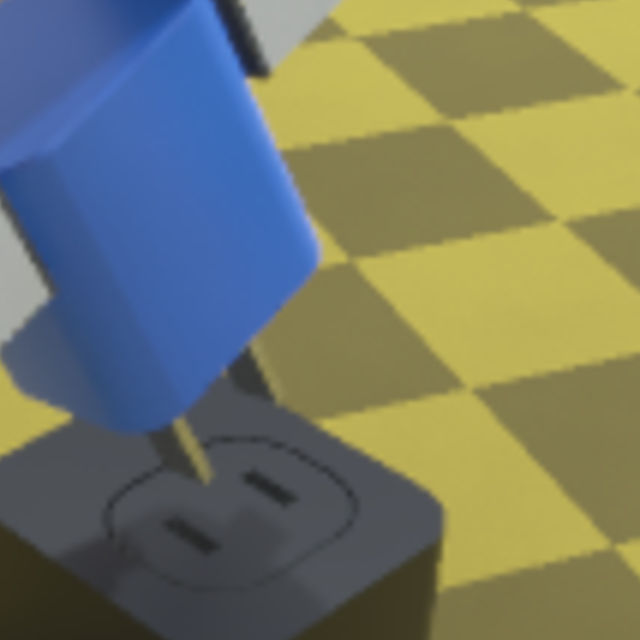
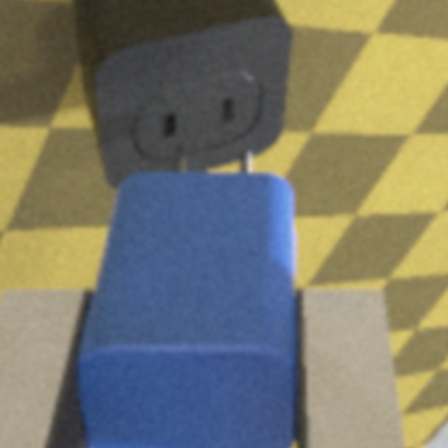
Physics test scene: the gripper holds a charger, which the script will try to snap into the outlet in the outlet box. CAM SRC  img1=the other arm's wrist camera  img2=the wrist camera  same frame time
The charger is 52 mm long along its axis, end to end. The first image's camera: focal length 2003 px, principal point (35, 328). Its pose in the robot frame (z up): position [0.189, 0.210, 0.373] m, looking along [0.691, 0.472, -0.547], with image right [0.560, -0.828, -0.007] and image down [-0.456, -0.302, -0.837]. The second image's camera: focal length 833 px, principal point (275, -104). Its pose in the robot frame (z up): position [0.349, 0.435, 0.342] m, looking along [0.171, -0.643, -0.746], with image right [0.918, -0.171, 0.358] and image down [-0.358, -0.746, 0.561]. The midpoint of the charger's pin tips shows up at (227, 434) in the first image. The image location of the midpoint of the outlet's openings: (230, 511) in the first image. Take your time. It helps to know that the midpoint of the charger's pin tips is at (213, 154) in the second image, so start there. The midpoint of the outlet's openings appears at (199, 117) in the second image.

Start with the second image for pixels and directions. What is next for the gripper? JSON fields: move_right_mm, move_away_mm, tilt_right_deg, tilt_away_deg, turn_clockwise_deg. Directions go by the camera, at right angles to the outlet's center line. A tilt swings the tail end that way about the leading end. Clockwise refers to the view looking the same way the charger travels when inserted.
{"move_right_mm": 0.0, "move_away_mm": 1.0, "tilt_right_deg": 18, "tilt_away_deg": 17, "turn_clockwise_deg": 1}
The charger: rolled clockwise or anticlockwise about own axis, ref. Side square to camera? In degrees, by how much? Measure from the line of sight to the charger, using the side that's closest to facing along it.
Anticlockwise, 6°
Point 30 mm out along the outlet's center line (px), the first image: (243, 285)
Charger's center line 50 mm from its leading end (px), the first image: (41, 79)
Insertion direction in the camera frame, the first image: [0.01, 0.84, 0.55]
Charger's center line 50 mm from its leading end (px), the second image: (189, 394)
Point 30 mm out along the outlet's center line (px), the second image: (247, 242)
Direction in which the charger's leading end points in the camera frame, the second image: [0.00, -0.41, 0.91]
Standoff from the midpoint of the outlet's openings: 10 mm
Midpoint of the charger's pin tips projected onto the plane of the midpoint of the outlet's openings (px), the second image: (198, 115)
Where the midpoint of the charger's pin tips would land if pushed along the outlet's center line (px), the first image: (222, 508)
